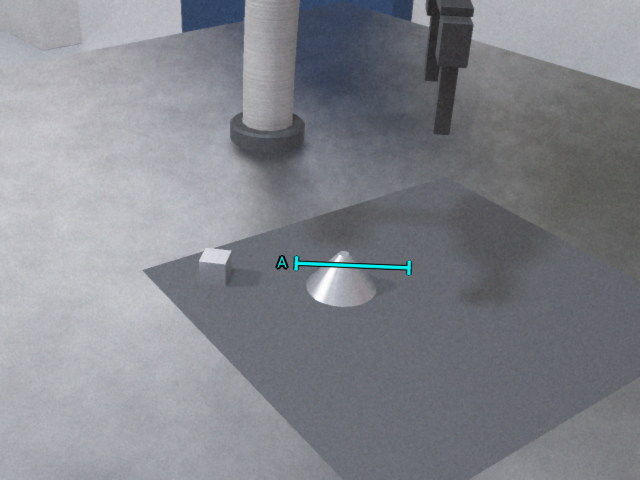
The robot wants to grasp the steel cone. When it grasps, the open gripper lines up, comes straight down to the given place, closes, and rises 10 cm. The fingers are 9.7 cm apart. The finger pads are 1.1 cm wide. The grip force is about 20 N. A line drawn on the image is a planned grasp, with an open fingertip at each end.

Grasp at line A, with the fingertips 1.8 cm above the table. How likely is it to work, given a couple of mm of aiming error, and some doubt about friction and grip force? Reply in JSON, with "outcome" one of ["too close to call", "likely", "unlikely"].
{"outcome": "unlikely"}
